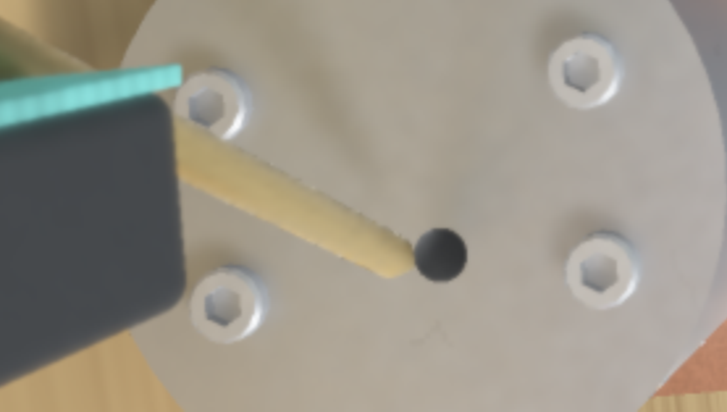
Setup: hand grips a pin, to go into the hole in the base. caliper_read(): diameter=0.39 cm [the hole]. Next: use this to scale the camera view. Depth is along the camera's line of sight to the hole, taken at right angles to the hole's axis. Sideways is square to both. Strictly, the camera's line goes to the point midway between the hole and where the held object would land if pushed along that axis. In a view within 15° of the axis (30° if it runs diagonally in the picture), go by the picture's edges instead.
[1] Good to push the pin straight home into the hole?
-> No. Swing the pin's tail end 17° toward the bottom of the picture and 10° to the far side, pivoting on its tip. Shift the pin 1 mm to the near side. Then guide it straight in.
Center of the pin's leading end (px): x=412, y=266
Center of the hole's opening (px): x=440, y=255
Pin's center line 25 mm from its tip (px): x=279, y=198
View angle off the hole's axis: 21°
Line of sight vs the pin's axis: 20°
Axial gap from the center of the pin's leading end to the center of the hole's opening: 4 mm
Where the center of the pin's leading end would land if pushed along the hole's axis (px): x=431, y=255
